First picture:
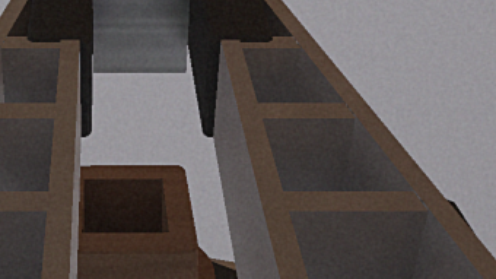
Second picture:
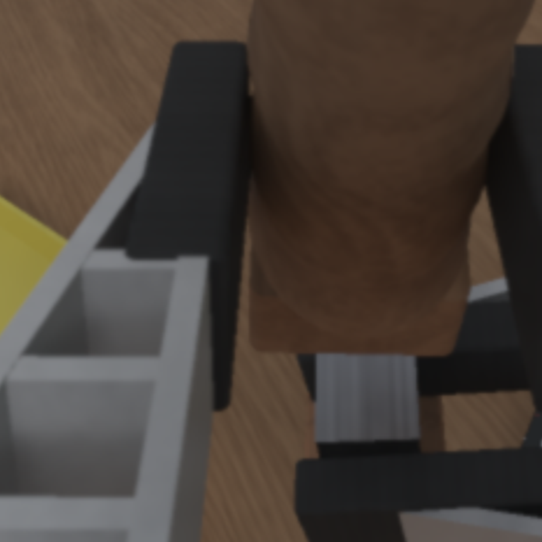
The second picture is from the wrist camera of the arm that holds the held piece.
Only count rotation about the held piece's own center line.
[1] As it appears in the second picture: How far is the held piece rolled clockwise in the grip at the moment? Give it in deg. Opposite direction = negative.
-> 0
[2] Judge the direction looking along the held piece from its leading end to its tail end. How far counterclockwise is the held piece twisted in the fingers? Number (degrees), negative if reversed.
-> 0
